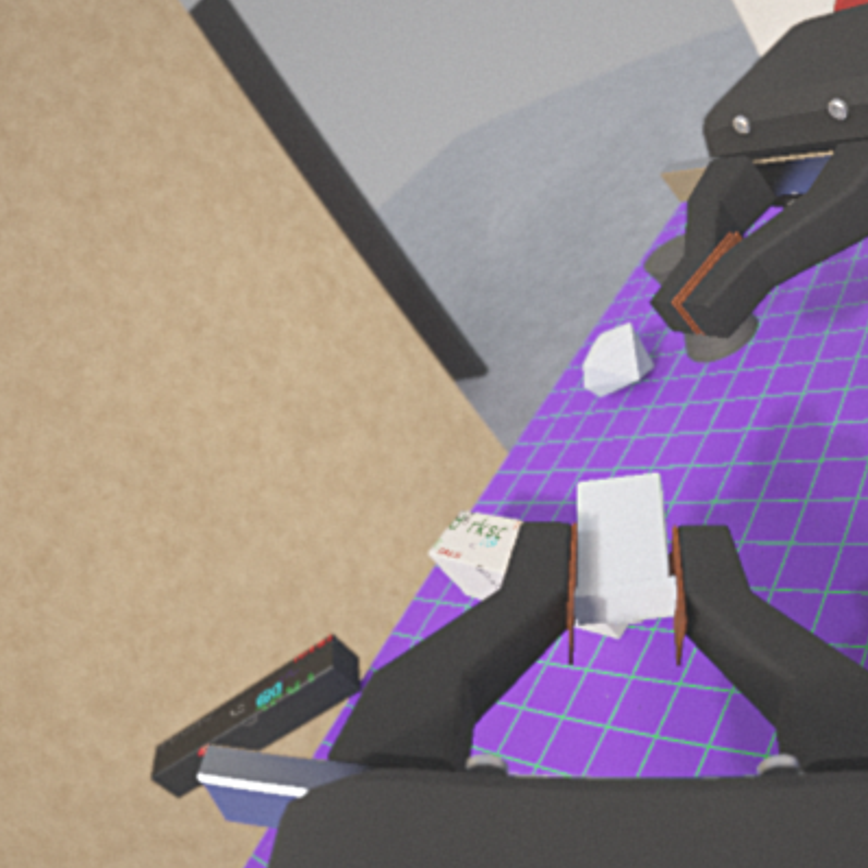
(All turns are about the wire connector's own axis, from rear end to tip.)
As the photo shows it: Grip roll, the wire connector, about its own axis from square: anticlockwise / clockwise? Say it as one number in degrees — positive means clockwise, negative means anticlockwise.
-10
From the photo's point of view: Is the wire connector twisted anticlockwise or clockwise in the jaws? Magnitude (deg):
anticlockwise, 10°
